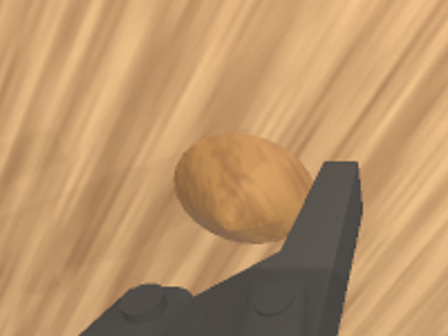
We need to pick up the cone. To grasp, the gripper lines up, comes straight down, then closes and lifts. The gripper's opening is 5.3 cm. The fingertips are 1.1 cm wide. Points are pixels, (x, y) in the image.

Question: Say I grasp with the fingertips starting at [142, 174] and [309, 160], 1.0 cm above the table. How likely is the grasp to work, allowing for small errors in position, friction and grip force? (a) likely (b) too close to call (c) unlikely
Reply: c
